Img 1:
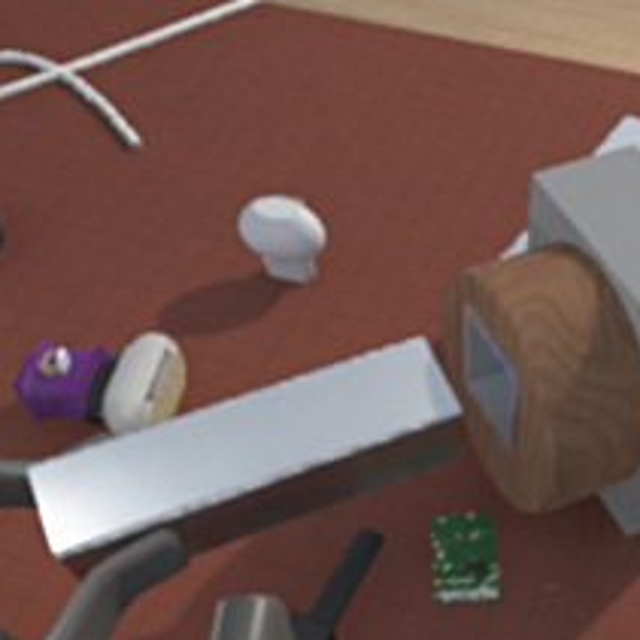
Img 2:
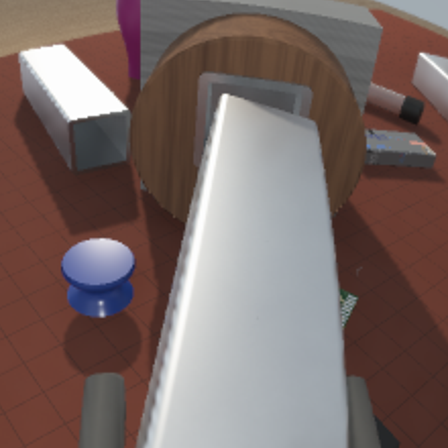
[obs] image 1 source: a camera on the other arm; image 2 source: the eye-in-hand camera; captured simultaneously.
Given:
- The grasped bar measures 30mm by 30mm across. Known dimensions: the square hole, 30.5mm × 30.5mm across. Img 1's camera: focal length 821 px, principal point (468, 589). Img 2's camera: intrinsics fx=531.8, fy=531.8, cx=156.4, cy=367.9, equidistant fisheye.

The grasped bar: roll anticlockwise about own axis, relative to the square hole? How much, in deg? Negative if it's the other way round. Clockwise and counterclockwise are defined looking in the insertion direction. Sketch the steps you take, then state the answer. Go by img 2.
Across its tip, its midline runs from (208, 135) to (302, 163)
Matched to the square hole, that would run from (207, 142) to (304, 156)
So it's rolled about 10° clockwise
=> -10

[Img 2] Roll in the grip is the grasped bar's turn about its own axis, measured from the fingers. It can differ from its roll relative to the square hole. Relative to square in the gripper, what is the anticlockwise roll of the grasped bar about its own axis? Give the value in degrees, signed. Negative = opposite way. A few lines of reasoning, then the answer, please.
Across its tip, its midline runs from (208, 135) to (302, 163)
Square in the fingers, that would run from (207, 142) to (304, 156)
So it's rolled about 10° clockwise
=> -10

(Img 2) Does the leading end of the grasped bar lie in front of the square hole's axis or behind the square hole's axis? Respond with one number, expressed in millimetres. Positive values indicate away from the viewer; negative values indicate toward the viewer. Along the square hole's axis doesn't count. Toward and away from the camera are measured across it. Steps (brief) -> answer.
Img 2: tip at (256, 149), square hole at (250, 128)
Img 1: tip at (439, 399), square hole at (488, 381)
Let g be the gap along the axis, d the offset away from img 2's camera, and s the offset to the right in img 2
s ≈ 2.3 mm
In img 2 it looks 6.2 mm out along the axis: 0.43 g + 0.9 d - 0.01 s = 6.2
In img 1 it looks 16.8 mm out along the axis: 0.95 g + 0.23 d - 0.22 s = 16.8
Solving: g = 18.7 mm, d = -2.0 mm
=> -2.0

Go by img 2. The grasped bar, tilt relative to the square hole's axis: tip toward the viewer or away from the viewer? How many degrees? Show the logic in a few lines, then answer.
If it were straight, the grasped bar would be seen about 27° from end-on
It's seen about 27° from end-on
Its tail end leans 27 - 27 = 0°
=> 0 degrees

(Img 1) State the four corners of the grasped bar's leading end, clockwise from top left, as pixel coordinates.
(420, 333), (462, 410), (455, 461), (418, 390)

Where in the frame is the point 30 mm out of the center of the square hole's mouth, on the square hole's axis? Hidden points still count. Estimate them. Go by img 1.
(404, 411)

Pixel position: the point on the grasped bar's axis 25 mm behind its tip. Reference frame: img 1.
(366, 425)

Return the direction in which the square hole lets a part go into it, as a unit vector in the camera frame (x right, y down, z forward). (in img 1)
[0.90, -0.37, 0.22]

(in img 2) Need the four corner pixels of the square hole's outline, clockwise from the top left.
(208, 81), (302, 94), (288, 173), (202, 160)

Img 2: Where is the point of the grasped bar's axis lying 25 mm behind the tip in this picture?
(253, 191)

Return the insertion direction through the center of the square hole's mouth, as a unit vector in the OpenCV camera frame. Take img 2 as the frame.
[0.17, -0.77, 0.61]

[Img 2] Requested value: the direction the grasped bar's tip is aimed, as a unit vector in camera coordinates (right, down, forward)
[0.17, -0.77, 0.61]

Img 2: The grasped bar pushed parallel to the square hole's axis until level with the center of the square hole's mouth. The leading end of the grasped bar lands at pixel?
(257, 123)

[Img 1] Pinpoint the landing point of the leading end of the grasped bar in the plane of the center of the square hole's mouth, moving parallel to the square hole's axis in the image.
(491, 381)

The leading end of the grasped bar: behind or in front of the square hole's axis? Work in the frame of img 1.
in front

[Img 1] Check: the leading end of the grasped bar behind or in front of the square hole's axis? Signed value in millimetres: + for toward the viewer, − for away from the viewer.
3.0
